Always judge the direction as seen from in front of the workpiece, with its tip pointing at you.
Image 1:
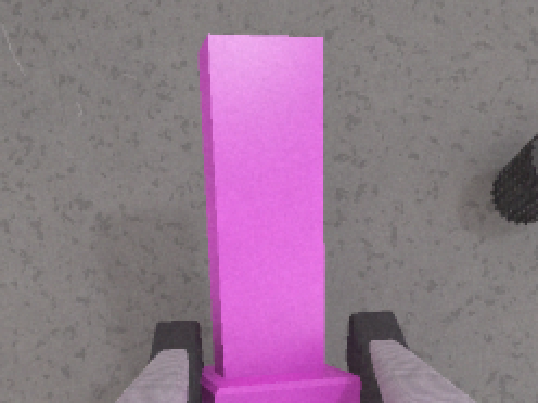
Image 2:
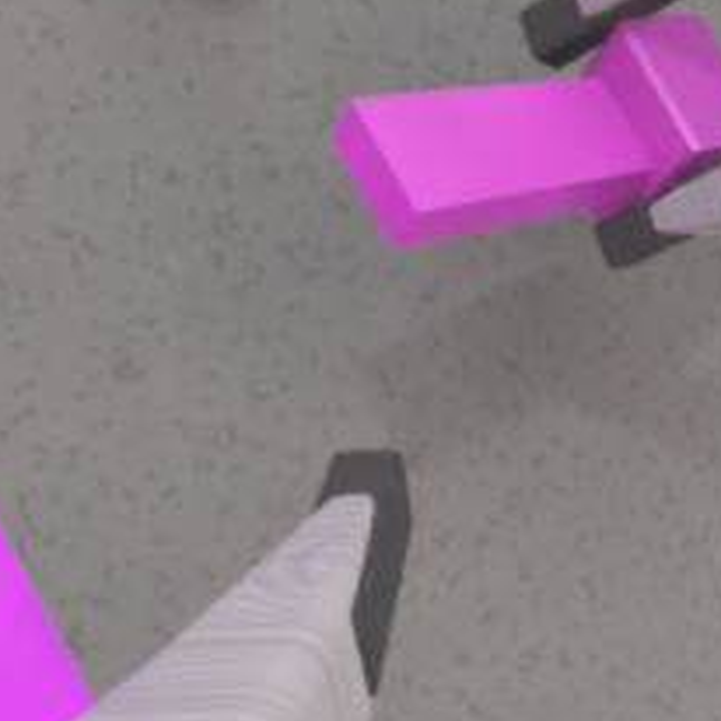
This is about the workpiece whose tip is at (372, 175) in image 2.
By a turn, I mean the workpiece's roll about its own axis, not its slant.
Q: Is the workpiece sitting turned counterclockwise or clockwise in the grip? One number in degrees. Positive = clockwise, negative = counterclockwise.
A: -15
